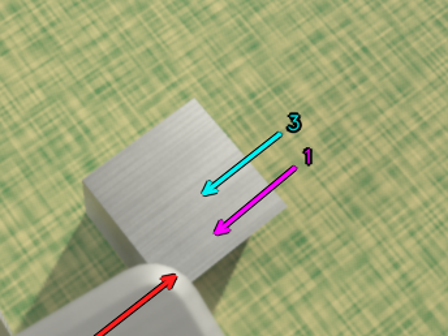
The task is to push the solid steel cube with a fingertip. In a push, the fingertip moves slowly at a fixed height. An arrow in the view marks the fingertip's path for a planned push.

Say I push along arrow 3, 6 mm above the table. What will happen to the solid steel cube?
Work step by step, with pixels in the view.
The push goes from (279, 134) to (204, 193).
In the view, it goes mostly left.
The center of mass is at (175, 209). Projected to the push's height, it's at (170, 219).
The push's line passes through the center of mass.
Pushing left, through the center of mass, slides it with almost no turn.
Answer: It slides along with almost no turn.
